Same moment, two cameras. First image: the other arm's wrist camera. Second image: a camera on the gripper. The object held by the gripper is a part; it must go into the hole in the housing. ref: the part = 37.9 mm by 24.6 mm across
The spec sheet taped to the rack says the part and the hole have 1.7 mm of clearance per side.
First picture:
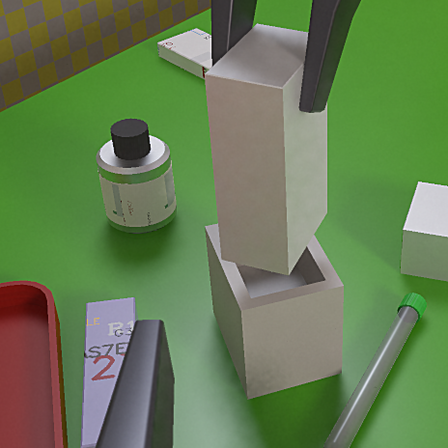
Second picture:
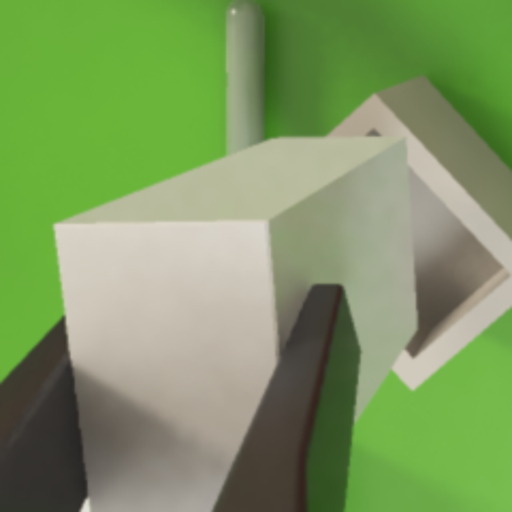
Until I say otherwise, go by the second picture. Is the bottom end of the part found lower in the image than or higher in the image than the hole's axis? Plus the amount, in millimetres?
higher, 6.1 mm
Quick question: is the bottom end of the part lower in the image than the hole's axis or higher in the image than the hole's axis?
higher
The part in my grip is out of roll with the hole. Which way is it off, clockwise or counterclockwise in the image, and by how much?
Clockwise, by 40°.
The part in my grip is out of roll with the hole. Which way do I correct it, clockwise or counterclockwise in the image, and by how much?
Counterclockwise, by 40°.
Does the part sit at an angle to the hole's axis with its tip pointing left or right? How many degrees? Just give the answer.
0 deg
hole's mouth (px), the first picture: (271, 254)
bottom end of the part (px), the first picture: (276, 236)
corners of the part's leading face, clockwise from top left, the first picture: (265, 200), (327, 213), (288, 276), (221, 260)
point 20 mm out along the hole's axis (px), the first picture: (269, 211)
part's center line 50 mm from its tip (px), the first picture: (271, 113)
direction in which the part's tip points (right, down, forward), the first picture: [-0.04, 0.80, 0.60]
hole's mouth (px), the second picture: (394, 246)
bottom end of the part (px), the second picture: (347, 235)
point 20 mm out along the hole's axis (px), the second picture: (367, 273)
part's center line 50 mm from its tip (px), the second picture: (244, 319)
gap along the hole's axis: 14.7 mm
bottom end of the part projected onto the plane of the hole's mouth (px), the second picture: (368, 217)
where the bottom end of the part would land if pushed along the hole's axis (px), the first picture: (277, 267)
